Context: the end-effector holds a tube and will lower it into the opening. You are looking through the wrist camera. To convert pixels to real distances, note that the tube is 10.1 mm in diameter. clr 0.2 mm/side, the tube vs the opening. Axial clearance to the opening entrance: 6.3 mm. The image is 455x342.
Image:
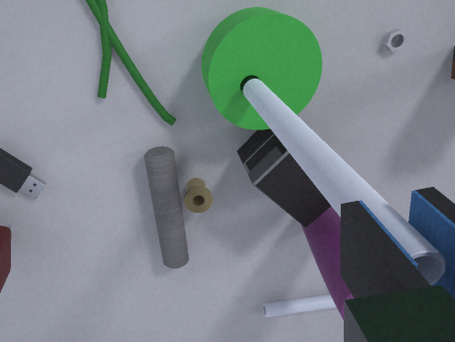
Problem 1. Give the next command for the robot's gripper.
It's lined up and straight, so push it straight in.
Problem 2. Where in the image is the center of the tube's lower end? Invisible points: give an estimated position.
(253, 89)
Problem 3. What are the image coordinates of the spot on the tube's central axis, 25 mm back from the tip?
(266, 104)
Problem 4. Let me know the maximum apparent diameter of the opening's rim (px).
23 px
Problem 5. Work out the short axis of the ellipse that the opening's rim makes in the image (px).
20 px
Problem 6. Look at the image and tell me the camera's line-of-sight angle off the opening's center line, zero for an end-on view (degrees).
19 degrees
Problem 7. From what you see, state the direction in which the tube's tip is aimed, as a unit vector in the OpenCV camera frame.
[-0.02, -0.51, 0.86]
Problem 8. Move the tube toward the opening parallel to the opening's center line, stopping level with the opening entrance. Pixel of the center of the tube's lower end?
(250, 86)
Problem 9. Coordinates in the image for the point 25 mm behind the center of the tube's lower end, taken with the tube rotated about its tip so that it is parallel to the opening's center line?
(266, 104)
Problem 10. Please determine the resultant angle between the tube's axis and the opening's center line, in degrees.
1 degree
